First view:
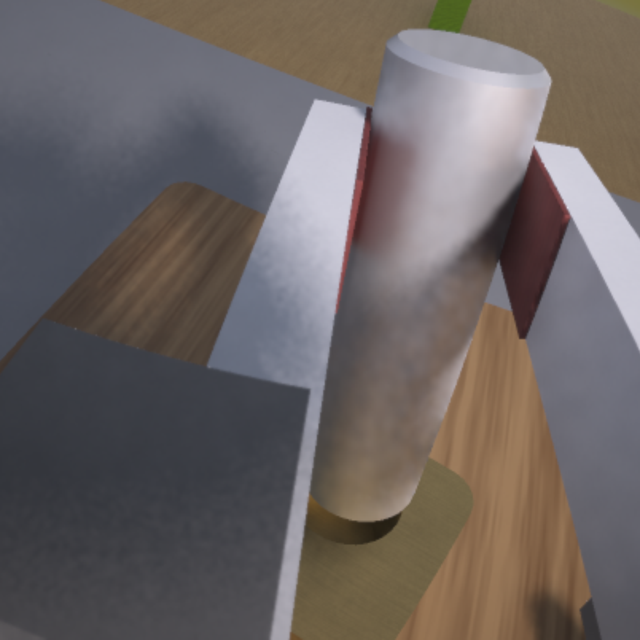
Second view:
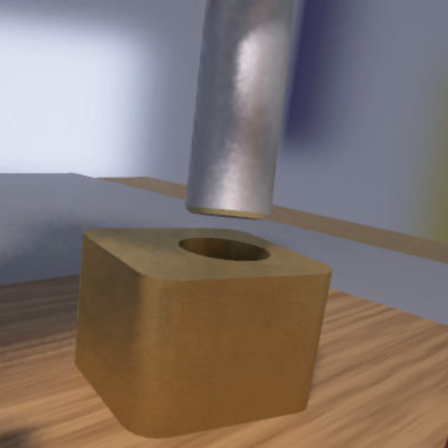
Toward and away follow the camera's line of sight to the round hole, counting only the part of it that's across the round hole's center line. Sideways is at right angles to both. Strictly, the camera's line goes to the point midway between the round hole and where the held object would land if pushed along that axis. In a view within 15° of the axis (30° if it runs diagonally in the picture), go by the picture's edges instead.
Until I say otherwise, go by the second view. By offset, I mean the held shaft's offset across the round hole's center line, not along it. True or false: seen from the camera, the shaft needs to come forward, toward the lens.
False
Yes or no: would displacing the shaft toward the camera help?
No
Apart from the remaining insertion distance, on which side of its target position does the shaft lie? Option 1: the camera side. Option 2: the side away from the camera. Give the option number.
1
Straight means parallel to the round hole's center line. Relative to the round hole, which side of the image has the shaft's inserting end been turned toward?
Right
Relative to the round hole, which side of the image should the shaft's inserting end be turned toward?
Left
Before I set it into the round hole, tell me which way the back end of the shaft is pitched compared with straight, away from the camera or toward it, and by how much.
Away from the camera by 11°
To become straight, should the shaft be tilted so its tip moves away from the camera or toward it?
It should be tilted so its tip moves away from the camera.
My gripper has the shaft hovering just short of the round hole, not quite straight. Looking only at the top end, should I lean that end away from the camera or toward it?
Toward the camera.
